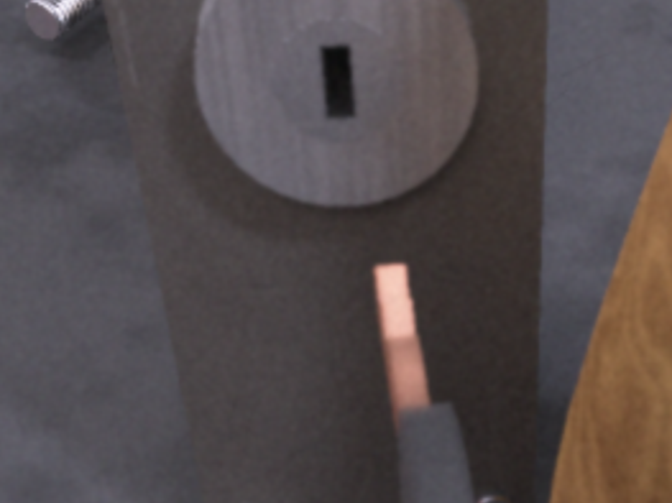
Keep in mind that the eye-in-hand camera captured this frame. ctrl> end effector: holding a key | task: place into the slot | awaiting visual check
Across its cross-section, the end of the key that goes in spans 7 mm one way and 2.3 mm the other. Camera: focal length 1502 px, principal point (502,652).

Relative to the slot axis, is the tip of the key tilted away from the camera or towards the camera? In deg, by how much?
2° towards
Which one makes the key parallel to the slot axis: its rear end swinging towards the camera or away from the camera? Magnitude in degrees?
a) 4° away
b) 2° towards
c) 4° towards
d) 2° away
b
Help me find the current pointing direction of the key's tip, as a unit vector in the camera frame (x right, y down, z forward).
[-0.15, -0.77, 0.62]
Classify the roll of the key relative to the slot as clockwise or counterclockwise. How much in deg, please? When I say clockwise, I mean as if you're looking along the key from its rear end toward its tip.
0°
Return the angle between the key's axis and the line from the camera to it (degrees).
37
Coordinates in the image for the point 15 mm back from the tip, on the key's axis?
(408,392)
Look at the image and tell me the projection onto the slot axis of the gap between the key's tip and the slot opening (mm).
29.6
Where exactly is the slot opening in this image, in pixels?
(338,82)
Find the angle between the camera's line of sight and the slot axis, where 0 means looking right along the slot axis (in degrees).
28
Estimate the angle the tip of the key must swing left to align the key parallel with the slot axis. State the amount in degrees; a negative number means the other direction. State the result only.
-4
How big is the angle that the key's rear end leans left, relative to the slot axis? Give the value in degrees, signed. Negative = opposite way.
-4
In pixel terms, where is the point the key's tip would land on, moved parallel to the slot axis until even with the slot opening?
(377,101)
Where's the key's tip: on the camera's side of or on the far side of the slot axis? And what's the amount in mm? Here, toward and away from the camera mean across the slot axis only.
2.0 mm to the far side
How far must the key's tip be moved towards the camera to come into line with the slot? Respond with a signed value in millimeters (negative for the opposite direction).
2.0
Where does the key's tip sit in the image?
(388,277)
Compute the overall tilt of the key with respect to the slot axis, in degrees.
4
